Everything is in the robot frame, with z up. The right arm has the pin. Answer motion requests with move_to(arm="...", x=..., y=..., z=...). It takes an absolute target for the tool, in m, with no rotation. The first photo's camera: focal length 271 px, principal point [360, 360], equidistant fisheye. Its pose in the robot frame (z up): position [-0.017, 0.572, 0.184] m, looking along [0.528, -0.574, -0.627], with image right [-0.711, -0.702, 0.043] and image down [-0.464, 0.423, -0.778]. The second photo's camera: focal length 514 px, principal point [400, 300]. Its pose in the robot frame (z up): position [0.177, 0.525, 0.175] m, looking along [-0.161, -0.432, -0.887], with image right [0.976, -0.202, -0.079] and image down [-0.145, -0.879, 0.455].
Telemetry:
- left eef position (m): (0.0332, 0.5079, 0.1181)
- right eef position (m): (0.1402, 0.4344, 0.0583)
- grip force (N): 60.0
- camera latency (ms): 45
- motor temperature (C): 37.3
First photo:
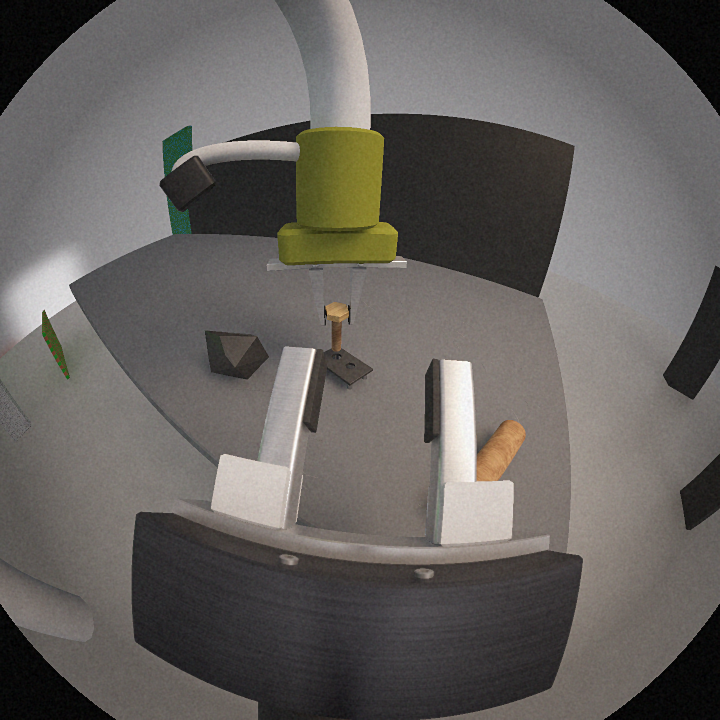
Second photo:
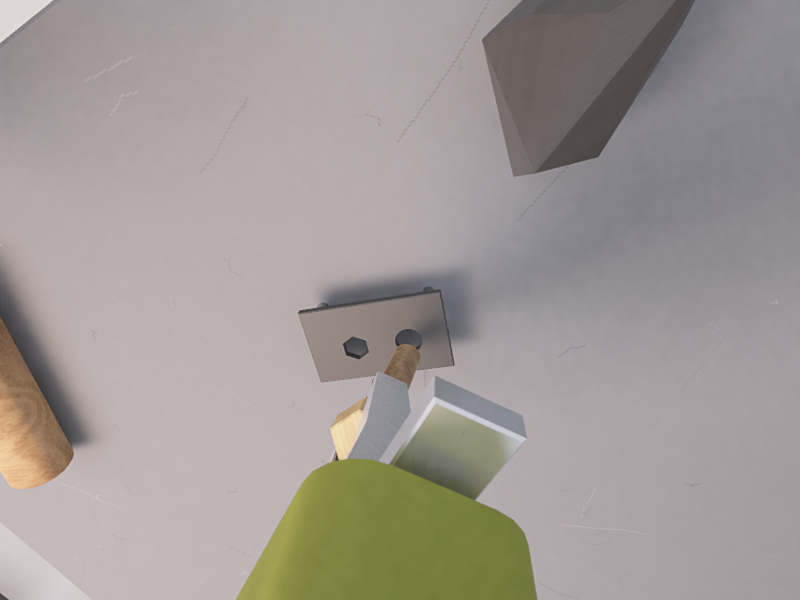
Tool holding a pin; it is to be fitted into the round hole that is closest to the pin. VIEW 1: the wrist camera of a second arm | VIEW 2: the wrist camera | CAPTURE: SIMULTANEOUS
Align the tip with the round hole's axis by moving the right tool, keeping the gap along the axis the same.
move_to(arm="right", x=0.1400, y=0.4343, z=0.0583)
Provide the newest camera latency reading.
45 ms
